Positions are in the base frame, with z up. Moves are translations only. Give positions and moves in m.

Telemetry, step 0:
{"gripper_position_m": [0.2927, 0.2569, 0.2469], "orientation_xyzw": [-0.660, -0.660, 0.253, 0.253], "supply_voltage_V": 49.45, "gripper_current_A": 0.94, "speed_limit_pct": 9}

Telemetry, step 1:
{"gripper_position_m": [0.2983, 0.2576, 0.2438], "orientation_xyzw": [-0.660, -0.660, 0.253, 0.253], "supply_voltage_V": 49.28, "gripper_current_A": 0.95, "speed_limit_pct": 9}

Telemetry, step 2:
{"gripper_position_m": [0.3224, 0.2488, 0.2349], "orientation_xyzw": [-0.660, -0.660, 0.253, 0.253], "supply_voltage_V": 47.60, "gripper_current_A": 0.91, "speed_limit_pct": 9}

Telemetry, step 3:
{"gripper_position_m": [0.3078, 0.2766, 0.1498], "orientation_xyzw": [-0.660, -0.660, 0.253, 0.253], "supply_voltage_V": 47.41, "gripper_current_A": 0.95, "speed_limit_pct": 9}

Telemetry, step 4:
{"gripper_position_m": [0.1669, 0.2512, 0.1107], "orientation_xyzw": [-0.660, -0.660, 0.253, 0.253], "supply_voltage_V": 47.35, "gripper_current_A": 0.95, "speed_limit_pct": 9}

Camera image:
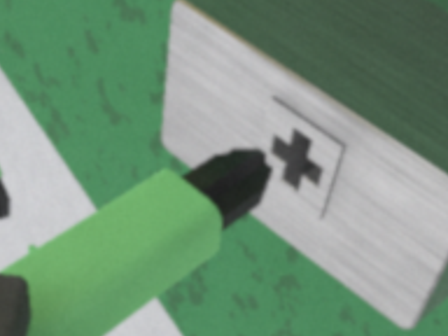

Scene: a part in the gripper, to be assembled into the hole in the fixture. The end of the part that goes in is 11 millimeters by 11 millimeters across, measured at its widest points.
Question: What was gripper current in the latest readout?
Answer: 0.95 A

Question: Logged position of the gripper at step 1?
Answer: [0.2983, 0.2576, 0.2438]
